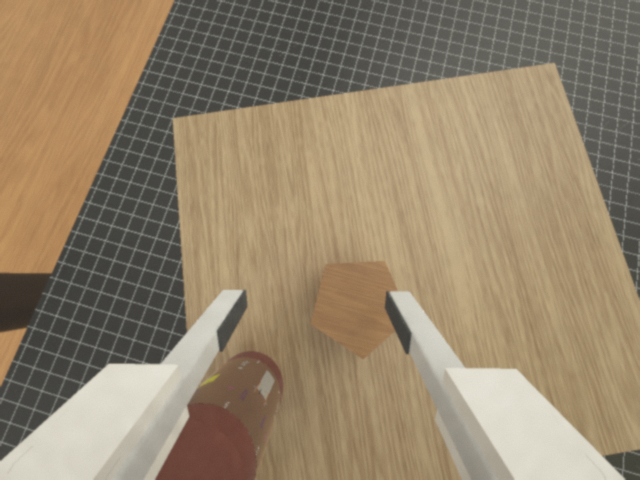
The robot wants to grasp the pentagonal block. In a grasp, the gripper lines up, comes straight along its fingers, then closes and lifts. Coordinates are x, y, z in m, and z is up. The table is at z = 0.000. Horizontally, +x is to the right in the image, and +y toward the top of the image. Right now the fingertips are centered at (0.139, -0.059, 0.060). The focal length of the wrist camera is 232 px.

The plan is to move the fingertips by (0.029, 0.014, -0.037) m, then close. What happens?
It's held firmly, and lifts cleanly.

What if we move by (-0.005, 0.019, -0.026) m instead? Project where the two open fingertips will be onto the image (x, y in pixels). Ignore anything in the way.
(252, 266) and (366, 267)

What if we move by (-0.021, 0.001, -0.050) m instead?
(240, 290) and (341, 291)
